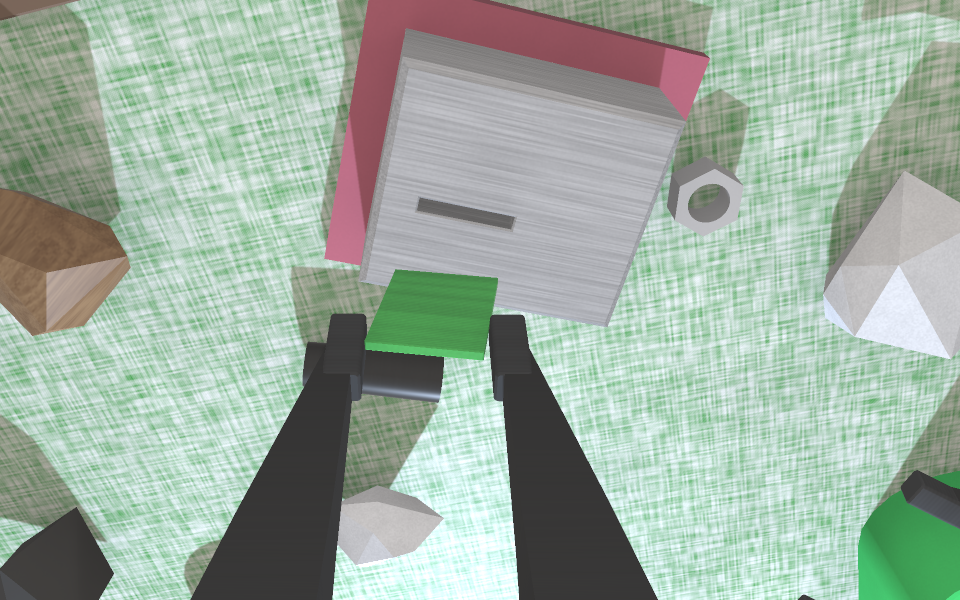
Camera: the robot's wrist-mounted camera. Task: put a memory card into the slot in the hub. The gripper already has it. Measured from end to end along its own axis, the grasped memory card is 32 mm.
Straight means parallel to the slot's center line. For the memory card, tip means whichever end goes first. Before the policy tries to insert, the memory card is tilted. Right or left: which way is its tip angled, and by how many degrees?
Right, 9 degrees

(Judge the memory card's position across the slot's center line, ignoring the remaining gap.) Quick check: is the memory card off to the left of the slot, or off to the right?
It's off to the left.

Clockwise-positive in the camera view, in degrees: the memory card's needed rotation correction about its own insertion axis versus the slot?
12°

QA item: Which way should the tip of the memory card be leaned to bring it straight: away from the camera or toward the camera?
The tip should be leaned 2° toward the camera.

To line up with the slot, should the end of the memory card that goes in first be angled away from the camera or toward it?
toward

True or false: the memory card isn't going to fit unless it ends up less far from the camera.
True

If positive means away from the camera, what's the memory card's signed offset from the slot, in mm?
+1 mm
